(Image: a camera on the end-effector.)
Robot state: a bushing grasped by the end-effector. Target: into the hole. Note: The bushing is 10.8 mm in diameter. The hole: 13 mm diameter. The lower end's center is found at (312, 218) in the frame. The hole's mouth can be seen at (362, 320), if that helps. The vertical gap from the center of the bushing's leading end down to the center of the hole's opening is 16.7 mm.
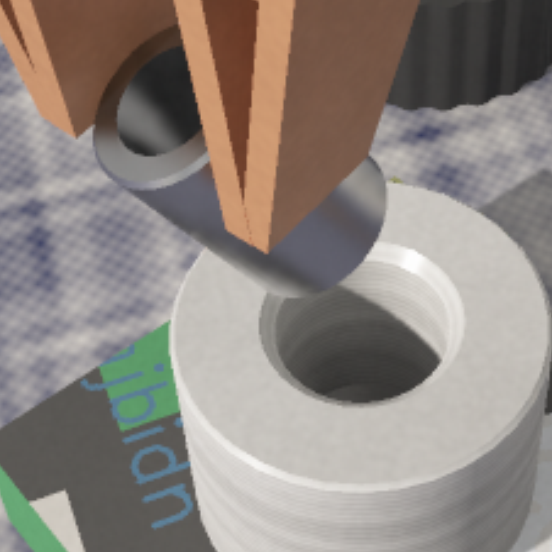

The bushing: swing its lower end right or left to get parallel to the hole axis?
Left
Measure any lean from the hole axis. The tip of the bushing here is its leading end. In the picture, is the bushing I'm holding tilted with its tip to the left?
No
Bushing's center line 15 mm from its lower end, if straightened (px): (301, 45)
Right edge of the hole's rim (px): (450, 315)
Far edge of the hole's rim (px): (358, 251)
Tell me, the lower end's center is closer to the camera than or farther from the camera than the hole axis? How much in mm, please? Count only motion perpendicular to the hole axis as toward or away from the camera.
Closer, 4.2 mm
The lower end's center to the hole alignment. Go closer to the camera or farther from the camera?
Farther
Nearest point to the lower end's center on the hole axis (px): (358, 167)
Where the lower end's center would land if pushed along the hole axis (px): (321, 369)
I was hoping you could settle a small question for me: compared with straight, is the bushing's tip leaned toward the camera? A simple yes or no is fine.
No
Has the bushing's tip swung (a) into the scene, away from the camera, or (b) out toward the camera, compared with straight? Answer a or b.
a
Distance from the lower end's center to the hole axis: 5.2 mm
